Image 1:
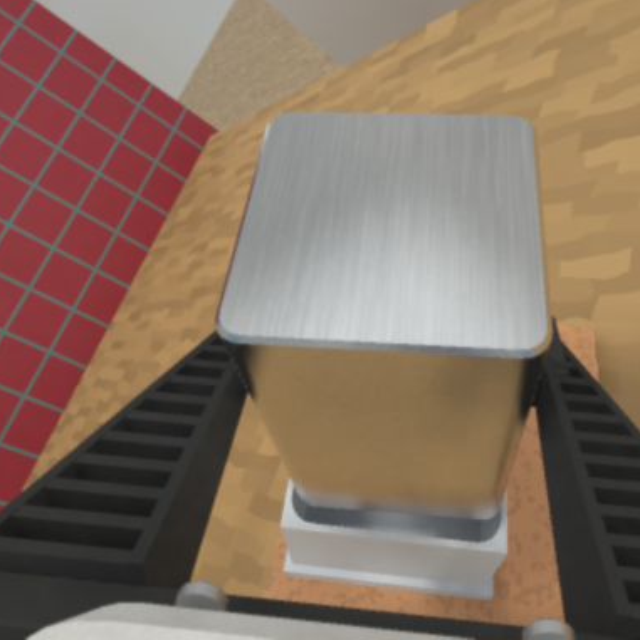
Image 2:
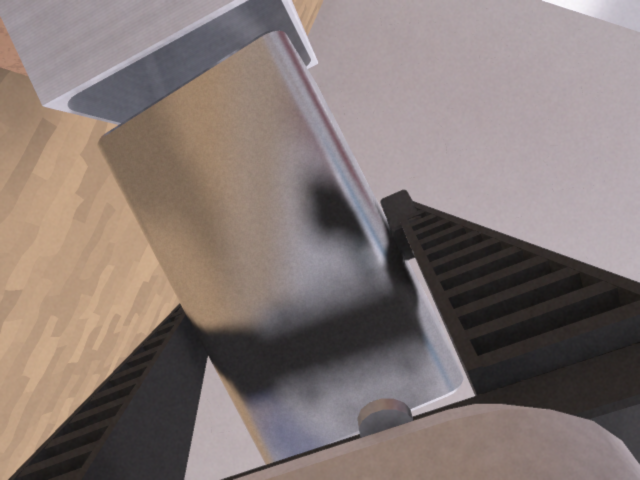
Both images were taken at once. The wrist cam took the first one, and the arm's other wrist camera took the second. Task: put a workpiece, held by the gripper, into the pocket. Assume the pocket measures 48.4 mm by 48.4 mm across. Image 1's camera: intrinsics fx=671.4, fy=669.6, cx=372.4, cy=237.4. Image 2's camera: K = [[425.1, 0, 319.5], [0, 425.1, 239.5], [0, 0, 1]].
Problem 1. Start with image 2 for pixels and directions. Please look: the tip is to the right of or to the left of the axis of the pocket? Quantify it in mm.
0 mm
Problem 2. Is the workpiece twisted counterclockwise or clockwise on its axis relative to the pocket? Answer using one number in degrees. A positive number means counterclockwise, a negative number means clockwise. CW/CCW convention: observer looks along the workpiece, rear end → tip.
1
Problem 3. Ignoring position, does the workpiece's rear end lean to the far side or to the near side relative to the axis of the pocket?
Near side
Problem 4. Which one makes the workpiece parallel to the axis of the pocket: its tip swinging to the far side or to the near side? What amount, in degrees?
Near side, 3°
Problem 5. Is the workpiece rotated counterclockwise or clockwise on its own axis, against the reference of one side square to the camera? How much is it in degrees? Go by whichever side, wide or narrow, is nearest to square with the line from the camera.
Counterclockwise, 14°
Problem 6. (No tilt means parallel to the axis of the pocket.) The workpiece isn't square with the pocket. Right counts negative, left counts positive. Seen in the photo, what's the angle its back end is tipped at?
-4°
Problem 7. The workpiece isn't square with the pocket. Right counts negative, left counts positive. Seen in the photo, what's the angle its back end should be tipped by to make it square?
4°
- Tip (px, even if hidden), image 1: (403, 415)
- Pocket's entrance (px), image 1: (401, 430)
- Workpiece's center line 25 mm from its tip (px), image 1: (400, 368)
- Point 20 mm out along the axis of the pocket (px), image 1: (406, 394)
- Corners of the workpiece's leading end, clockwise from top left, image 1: (325, 331), (494, 339), (497, 518), (299, 502)
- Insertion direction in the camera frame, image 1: [-0.01, 0.63, 0.78]
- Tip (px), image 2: (222, 109)
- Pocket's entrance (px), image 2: (209, 81)
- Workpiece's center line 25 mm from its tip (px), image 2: (269, 199)
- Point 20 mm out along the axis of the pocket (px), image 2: (242, 157)
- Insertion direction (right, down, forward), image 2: [-0.40, -0.91, -0.06]
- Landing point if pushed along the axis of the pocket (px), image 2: (210, 82)
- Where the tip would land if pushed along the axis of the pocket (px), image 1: (402, 427)
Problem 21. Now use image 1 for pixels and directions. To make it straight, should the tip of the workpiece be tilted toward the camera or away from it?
The tip should be tilted 2° toward the camera.
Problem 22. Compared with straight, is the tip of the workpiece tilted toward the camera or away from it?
The tip is tilted 2° away from the camera.
